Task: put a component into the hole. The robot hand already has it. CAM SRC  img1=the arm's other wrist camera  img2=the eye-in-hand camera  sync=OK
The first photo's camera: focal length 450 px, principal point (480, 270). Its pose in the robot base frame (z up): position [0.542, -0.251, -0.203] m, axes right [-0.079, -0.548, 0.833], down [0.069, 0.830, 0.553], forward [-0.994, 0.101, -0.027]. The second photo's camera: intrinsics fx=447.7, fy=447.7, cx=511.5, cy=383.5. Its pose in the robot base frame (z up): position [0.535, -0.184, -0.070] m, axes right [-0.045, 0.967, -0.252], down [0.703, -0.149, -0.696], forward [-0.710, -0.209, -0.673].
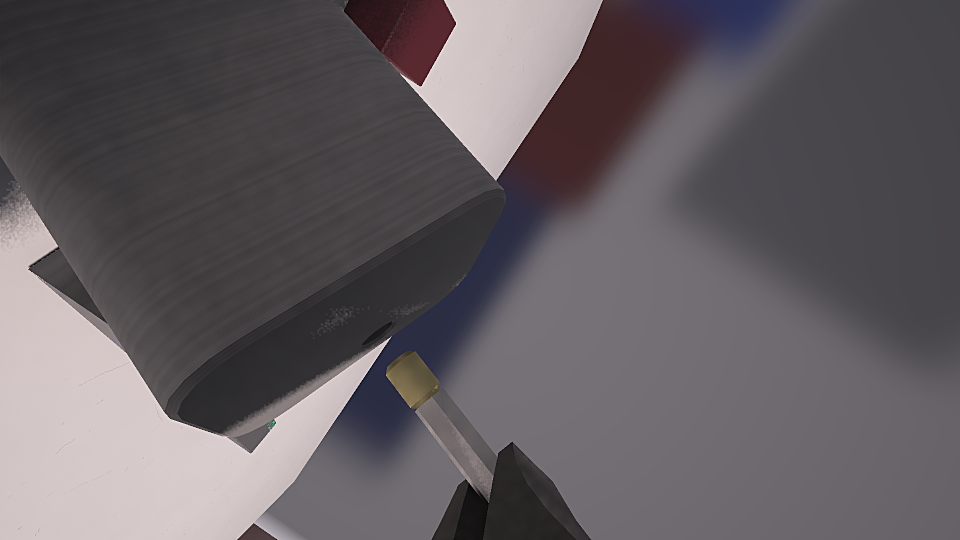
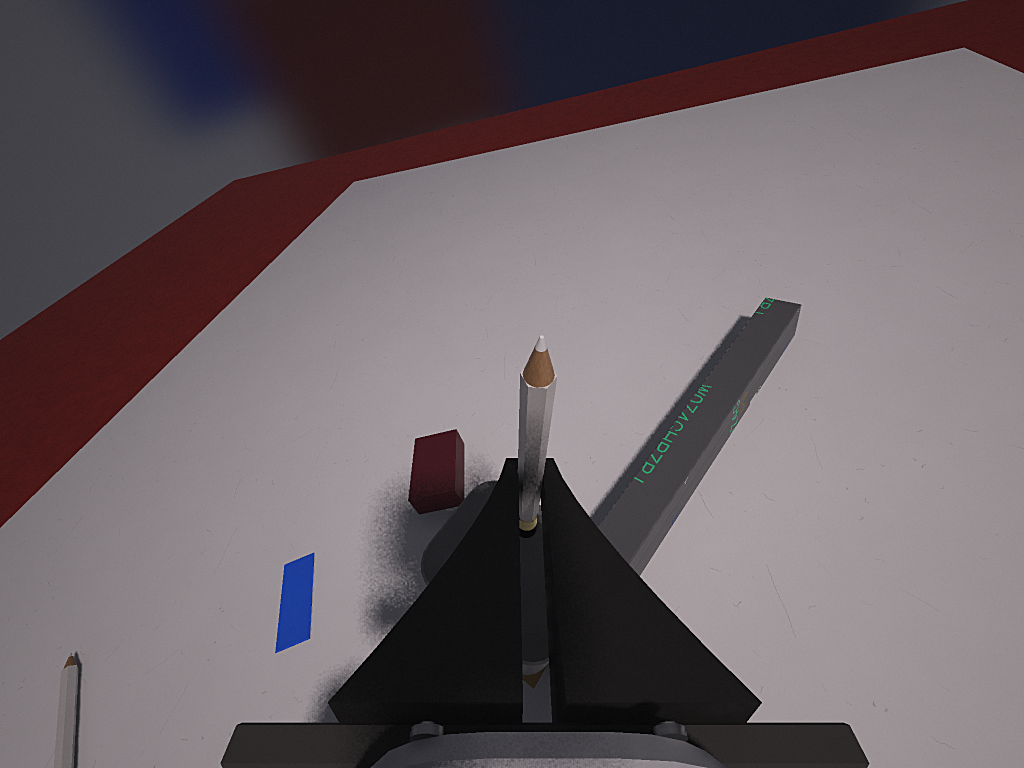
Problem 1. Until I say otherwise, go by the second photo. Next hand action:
It's lined up and straight, so push it straight in.
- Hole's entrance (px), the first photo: (379, 334)
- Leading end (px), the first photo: (398, 359)
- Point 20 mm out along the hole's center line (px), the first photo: (442, 417)
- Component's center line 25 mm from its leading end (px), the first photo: (480, 466)
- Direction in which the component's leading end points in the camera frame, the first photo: [-0.64, -0.75, 0.17]
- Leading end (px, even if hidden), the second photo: (526, 521)
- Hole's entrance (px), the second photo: (526, 526)
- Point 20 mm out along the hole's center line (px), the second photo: (527, 507)
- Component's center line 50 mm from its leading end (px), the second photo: (531, 457)
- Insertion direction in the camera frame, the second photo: [0.00, 0.58, 0.82]
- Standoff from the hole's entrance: 6.2 mm
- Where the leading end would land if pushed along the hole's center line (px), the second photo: (526, 526)
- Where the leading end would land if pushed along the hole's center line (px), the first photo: (378, 334)
